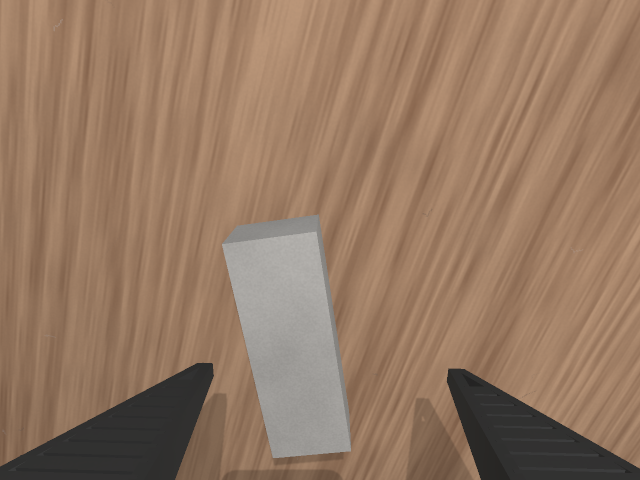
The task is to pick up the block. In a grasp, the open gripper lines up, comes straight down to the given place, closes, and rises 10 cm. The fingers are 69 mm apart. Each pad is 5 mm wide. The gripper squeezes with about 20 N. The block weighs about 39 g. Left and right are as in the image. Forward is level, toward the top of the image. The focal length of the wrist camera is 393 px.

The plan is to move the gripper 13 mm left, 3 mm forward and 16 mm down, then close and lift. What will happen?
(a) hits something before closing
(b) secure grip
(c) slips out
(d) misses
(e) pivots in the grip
b
